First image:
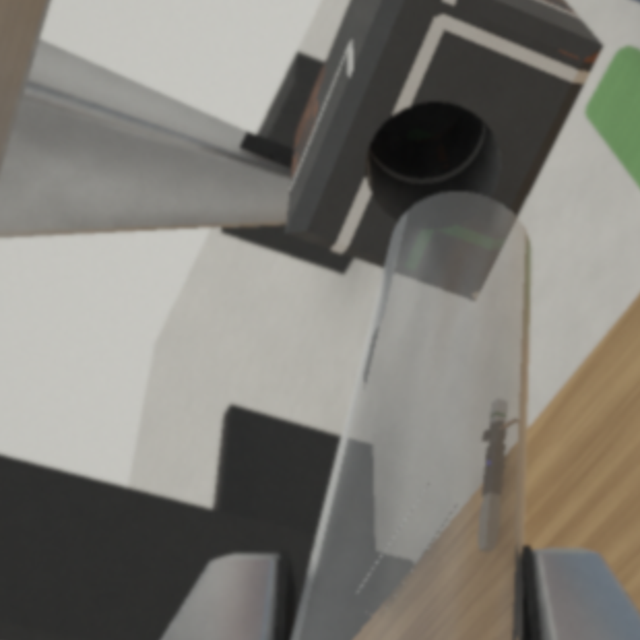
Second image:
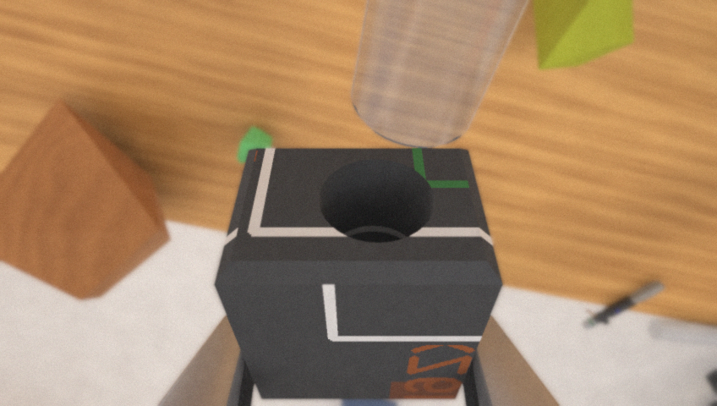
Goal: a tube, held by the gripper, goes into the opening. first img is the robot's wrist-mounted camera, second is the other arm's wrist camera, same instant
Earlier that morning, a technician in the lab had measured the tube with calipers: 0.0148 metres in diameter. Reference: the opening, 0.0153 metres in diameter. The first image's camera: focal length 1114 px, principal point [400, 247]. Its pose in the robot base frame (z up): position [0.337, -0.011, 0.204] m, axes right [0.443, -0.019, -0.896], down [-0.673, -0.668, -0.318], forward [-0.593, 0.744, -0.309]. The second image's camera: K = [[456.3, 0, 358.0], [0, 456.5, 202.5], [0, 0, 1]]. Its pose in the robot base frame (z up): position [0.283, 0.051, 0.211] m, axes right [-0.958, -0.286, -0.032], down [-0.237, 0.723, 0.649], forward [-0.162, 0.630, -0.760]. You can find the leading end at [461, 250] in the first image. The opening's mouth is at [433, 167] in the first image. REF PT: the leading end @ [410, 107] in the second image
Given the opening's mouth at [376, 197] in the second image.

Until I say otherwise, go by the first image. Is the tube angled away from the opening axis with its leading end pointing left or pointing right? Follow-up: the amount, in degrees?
10° right
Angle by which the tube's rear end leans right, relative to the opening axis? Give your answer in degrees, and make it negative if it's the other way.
-10
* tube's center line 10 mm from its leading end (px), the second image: [433, 33]
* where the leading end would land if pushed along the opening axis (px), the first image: [451, 208]
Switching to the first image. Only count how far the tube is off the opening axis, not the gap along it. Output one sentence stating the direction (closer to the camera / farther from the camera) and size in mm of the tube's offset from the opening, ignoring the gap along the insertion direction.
The tube is 5.4 mm farther from the camera.
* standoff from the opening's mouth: 11.5 mm
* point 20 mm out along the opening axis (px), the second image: [382, 58]
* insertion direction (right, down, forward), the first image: [-0.05, -0.42, 0.91]
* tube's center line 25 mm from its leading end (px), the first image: [441, 396]
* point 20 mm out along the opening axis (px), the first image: [449, 240]
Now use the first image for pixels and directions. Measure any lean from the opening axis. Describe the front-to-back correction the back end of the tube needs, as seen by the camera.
Leaning toward the camera
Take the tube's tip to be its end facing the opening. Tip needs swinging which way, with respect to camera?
Away from the camera.
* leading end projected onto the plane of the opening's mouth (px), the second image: [403, 177]
